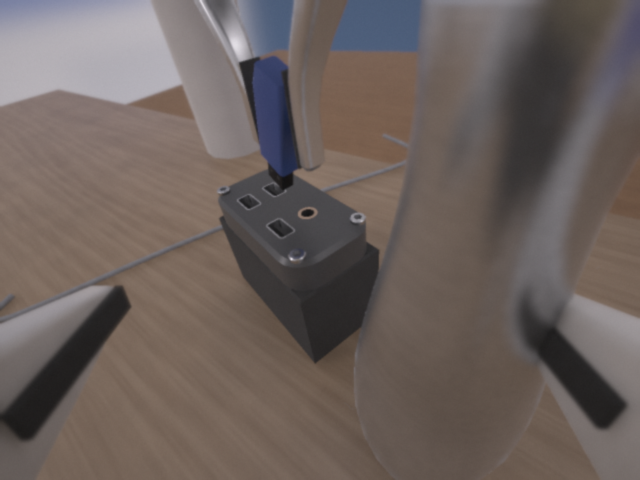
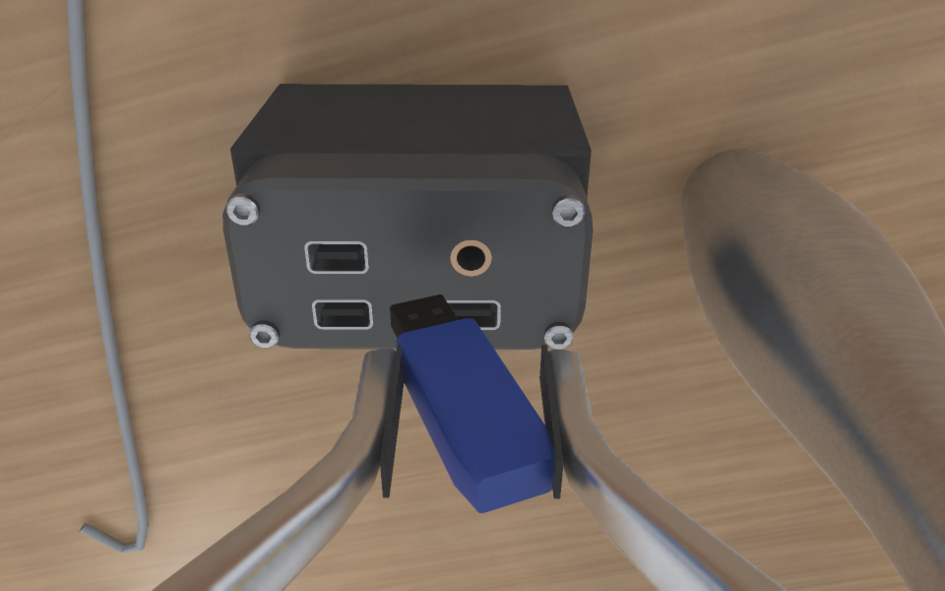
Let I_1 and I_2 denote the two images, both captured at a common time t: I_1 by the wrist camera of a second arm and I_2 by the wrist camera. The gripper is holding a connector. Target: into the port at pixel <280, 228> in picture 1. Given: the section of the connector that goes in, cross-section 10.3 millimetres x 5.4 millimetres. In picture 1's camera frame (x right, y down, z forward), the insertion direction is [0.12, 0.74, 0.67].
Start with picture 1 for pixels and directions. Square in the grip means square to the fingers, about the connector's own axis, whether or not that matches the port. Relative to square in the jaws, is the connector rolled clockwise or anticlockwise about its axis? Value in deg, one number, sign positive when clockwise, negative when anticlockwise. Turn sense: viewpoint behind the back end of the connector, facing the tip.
1
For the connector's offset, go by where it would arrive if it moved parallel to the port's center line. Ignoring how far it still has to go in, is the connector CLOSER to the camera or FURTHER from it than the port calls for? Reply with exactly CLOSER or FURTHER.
FURTHER
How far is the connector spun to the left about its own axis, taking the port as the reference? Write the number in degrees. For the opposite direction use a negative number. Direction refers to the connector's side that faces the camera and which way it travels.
0
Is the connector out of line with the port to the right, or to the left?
right
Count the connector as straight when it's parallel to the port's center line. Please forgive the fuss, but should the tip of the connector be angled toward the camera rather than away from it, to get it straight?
Yes
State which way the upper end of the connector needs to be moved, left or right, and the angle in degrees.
Left, 6 degrees
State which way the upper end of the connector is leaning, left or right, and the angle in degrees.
Right, 6 degrees
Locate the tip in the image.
(280, 179)
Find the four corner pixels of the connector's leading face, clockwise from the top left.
(268, 174), (279, 168), (294, 185), (282, 191)
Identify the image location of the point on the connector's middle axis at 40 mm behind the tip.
(277, 86)
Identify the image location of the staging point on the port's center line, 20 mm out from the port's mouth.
(269, 184)
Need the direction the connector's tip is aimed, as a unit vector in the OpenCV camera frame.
[-0.07, 0.47, 0.88]
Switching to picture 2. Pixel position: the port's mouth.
(470, 315)
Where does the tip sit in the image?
(416, 310)
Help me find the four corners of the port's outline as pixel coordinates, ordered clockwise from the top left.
(443, 302), (497, 302), (497, 327), (444, 327)
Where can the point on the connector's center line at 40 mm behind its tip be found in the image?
(503, 462)
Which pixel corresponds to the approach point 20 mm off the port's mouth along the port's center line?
(470, 374)
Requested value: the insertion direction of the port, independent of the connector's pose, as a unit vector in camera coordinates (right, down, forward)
[0.00, -0.53, 0.85]
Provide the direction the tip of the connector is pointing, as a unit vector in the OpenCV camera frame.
[-0.37, -0.54, 0.76]
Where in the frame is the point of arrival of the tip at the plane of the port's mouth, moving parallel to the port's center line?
(421, 274)
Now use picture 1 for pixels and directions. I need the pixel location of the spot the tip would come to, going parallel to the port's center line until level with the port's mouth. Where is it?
(286, 207)
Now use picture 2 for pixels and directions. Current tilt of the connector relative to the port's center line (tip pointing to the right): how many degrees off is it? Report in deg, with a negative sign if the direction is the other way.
-22
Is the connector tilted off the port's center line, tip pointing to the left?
Yes
